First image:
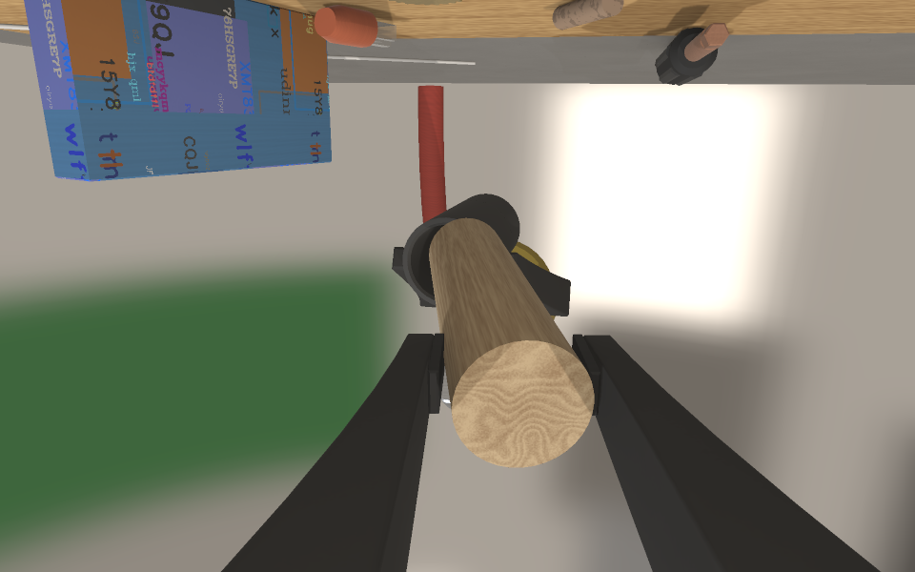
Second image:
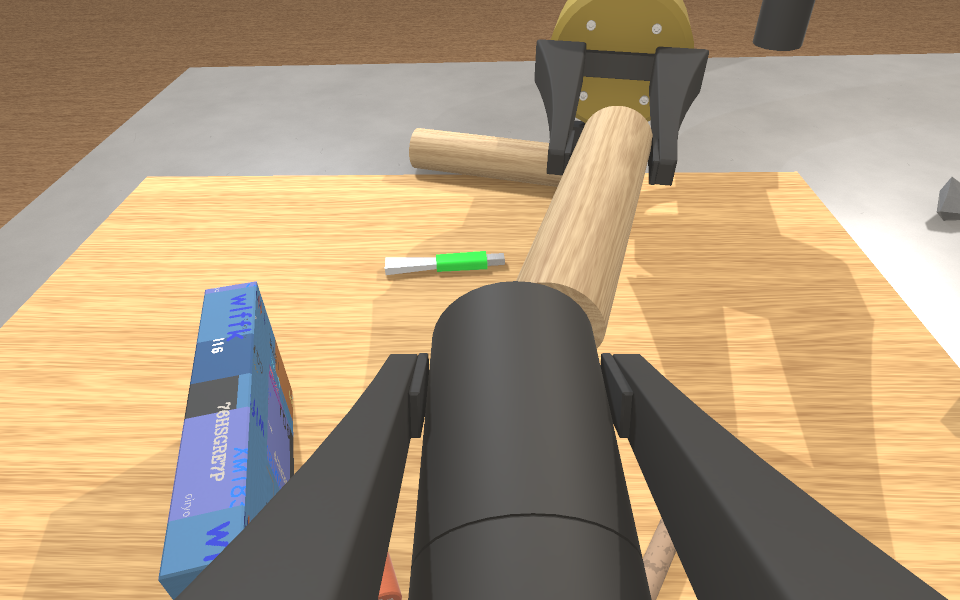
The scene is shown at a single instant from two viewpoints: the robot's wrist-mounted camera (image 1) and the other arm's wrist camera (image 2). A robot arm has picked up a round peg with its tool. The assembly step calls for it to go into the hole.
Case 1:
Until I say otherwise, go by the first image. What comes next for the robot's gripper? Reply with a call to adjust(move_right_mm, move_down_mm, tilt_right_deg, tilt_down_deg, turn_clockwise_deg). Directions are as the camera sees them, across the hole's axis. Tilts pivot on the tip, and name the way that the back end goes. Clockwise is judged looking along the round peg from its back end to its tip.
adjust(-12.7, 8.7, -18, -3, 0)

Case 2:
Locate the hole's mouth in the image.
[446, 263]

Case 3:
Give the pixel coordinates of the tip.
[466, 254]

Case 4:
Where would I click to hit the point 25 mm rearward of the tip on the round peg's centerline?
[473, 273]

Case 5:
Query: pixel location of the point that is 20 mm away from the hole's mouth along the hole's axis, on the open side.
[434, 274]

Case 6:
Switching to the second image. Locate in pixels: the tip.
[553, 322]

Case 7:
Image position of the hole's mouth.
[512, 345]

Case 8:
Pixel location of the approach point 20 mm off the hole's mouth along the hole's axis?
[509, 295]

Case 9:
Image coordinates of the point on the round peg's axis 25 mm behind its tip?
[571, 269]

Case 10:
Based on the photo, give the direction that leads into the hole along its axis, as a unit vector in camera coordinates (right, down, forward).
[0.00, 0.63, -0.78]

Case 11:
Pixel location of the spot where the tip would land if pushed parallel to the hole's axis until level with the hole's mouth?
[560, 369]

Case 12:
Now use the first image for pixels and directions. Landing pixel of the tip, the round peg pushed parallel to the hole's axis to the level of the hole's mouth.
[475, 245]

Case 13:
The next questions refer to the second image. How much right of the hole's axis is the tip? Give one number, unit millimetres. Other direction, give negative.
+11.5

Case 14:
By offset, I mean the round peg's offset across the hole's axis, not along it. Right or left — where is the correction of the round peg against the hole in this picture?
Left
